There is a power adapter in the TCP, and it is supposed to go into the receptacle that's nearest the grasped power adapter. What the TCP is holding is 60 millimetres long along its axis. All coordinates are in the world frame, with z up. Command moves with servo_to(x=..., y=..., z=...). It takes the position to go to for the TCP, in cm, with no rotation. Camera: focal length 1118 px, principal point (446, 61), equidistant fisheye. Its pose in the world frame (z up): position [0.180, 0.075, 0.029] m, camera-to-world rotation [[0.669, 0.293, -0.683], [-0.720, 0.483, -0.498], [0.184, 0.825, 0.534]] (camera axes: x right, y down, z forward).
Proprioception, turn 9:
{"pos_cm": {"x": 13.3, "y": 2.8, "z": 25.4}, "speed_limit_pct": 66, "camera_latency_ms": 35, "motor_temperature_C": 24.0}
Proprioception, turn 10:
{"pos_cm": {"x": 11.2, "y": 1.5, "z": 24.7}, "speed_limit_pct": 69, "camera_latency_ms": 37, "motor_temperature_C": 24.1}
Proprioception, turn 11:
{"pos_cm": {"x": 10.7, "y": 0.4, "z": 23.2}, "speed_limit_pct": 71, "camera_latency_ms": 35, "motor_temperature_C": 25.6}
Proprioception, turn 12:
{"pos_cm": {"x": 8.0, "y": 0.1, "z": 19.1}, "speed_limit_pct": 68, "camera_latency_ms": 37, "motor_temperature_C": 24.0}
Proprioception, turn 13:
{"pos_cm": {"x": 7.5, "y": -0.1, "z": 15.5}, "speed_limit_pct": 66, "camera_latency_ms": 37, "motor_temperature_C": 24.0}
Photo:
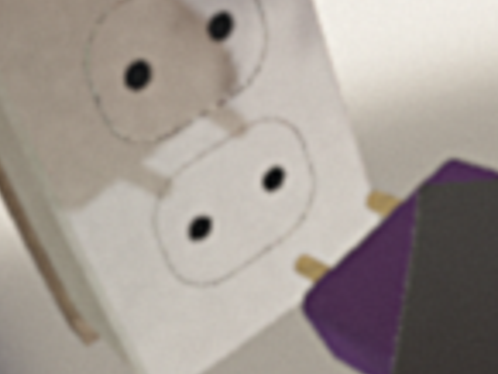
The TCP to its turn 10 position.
servo_to(x=11.2, y=1.5, z=24.7)
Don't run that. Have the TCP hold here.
servo_to(x=7.5, y=-0.1, z=15.5)
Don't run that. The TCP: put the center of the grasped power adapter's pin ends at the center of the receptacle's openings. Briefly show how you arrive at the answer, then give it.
Now at {"x": 7.5, "y": -0.1, "z": 15.5}
Move by {"x": -2.5, "y": 0.8, "z": 0.0}
x: 7.5 - 2.5 = 5.0
y: -0.1 + 0.8 = 0.7
z: 15.5 + 0.0 = 15.5
Final answer: servo_to(x=5.0, y=0.7, z=15.5)
